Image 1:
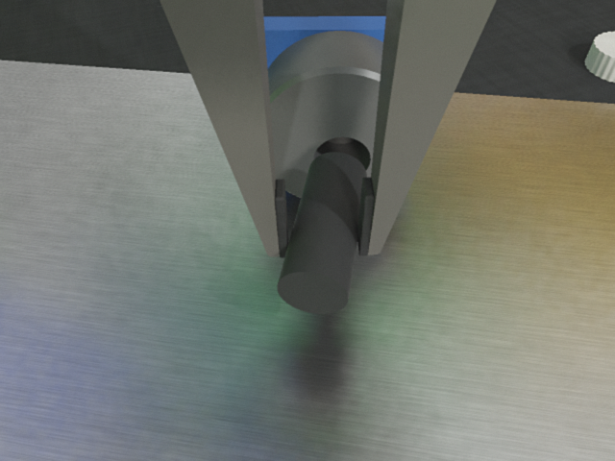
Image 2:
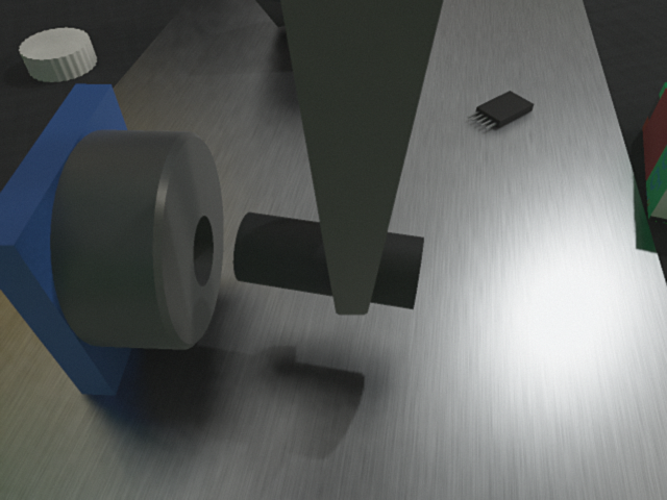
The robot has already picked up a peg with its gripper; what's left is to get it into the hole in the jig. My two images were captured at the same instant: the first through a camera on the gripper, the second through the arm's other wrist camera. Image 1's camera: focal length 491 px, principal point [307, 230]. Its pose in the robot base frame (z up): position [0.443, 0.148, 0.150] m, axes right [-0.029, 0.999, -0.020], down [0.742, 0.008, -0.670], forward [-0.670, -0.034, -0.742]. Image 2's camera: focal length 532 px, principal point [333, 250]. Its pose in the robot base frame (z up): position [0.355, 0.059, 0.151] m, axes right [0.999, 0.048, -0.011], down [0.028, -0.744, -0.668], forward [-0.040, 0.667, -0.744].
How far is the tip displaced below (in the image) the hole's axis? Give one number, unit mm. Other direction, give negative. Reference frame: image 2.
-1
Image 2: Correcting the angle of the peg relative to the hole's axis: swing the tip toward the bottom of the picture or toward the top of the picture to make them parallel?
down
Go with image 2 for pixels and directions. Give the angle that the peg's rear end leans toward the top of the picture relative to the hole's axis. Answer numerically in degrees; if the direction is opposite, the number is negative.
-6.9
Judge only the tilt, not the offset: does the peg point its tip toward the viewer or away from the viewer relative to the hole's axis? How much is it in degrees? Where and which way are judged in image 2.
5.4° away
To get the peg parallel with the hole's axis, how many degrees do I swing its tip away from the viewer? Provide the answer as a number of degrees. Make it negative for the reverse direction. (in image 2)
-5.4
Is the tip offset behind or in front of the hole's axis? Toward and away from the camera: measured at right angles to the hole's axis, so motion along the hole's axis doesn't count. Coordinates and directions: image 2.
in front
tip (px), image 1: [337, 175]
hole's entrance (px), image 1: [342, 160]
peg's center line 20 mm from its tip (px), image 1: [327, 221]
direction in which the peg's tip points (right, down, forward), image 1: [0.18, -0.74, 0.65]
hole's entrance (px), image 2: [204, 251]
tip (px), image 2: [245, 246]
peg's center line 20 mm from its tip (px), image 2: [319, 258]
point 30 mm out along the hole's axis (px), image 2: [314, 254]
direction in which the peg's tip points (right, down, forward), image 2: [-0.98, -0.15, 0.13]
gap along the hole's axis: 12 mm
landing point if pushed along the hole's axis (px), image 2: [199, 245]
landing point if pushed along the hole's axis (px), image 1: [337, 150]
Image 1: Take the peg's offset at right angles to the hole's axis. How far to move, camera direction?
4 mm away from the camera.
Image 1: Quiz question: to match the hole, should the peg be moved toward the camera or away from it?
Away from it
